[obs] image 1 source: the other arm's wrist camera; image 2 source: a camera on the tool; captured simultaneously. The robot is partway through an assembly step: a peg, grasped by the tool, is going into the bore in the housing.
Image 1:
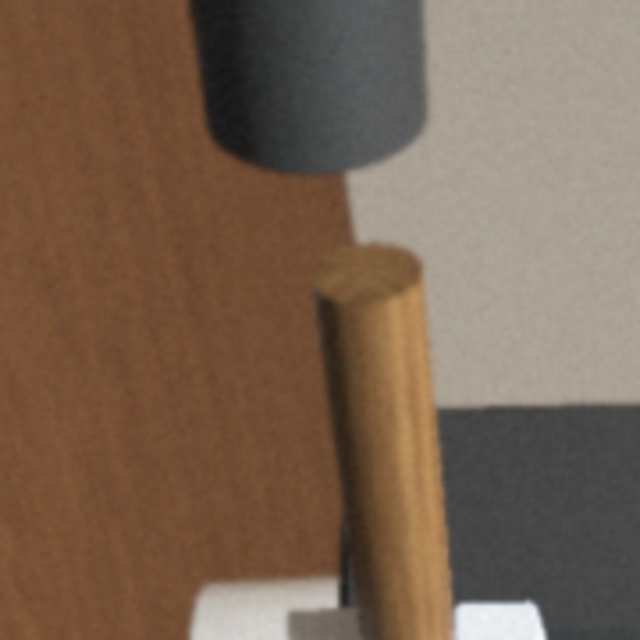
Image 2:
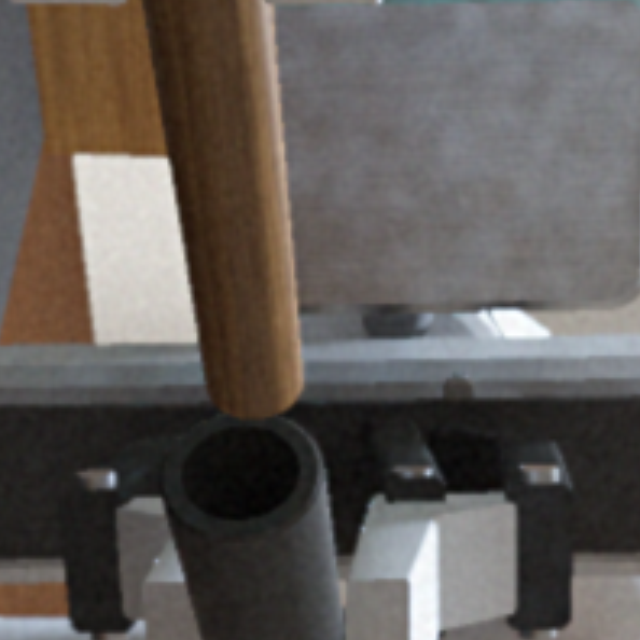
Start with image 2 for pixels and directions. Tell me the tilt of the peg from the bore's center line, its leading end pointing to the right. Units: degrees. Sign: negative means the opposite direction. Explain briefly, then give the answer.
Leading end at [254, 381]
20 mm back along its center line: [225, 151]
If it were straight, that would be at [213, 152]
The difference has a component of 12.0 px to the right
At about 16.66 px/mm, that's 12.0 / 16.66 = 0.7 mm
Its back end leans asin(0.7 / 20) = 2° that way, so its leading end points to the left
Answer: -2
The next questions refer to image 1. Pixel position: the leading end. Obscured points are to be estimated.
[367, 272]
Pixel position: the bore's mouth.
[318, 122]
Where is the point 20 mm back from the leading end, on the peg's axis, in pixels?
[394, 516]
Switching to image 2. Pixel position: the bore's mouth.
[240, 472]
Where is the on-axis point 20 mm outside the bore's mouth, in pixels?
[201, 280]
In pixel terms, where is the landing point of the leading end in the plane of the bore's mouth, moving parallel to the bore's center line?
[269, 469]
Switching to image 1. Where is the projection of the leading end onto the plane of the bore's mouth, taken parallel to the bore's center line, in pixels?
[356, 124]
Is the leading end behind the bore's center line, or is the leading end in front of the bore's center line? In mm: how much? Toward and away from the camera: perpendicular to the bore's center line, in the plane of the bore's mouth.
0.5 mm in front
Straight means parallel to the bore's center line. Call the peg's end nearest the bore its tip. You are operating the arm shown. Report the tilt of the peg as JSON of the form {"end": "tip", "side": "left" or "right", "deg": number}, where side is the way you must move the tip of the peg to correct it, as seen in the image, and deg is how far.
{"end": "tip", "side": "right", "deg": 2}
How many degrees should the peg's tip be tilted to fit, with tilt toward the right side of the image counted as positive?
2°
